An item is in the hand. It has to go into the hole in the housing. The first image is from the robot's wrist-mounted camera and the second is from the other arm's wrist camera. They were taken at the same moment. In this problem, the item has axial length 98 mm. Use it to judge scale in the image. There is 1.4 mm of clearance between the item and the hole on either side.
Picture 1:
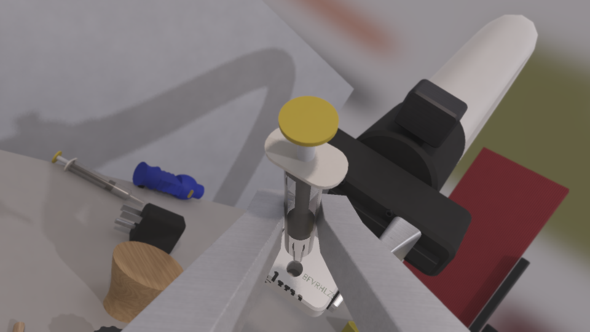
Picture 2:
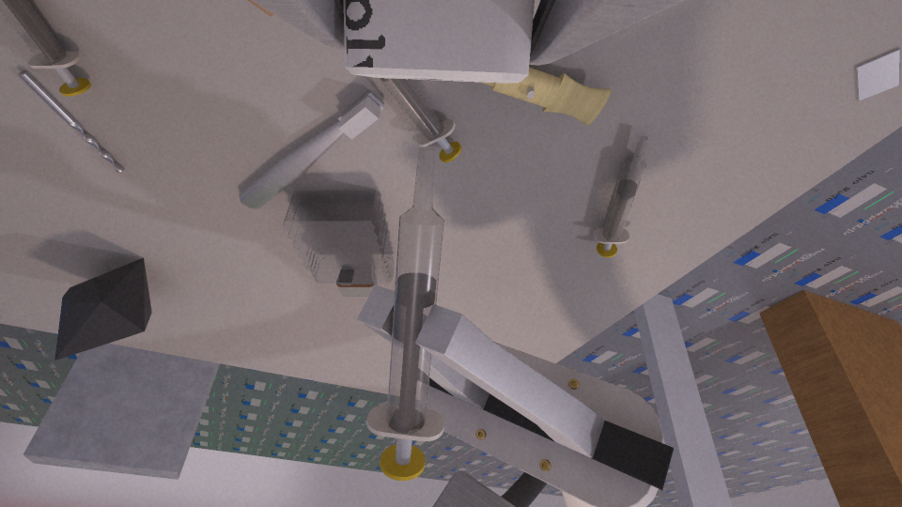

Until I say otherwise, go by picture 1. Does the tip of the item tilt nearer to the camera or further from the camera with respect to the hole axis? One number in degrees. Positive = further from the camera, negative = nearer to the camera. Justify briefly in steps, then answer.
If it were straight, the item would be seen about 18° from end-on
It's seen about 19° from end-on
Its tail end leans 19 - 18 = 1° further from the camera, so its tip points nearer to the camera
Final answer: -1

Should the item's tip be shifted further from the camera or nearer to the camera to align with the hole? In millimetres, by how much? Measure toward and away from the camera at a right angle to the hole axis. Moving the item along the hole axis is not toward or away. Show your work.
Picture 1: tip at (297, 258), hole at (294, 268)
Picture 2: tip at (427, 148), hole at (428, 79)
Let g be the gap along the axis, d the offset away from picture 1's camera, and s the offset to the right in picture 1
s ≈ 0.2 mm
In picture 1 it looks 4.5 mm out along the axis: 0.28 g + 0.96 d = 4.5
In picture 2 it looks 16.2 mm out along the axis: 1.0 g - 0.02 d - 0.01 s = 16.2
Solving: g = 16.2 mm, d = 0.0 mm
Final answer: 0.0 mm
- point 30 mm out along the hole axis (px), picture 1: (299, 248)
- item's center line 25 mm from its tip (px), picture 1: (299, 237)
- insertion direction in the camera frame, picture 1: [-0.07, 0.51, 0.86]
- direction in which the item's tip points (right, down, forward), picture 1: [-0.02, 0.53, 0.85]
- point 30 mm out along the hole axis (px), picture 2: (425, 203)
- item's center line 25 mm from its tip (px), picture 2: (419, 244)
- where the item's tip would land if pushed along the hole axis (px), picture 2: (429, 79)
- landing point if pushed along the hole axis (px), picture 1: (295, 268)

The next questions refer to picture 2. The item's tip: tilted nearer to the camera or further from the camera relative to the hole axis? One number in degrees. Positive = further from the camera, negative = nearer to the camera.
-1
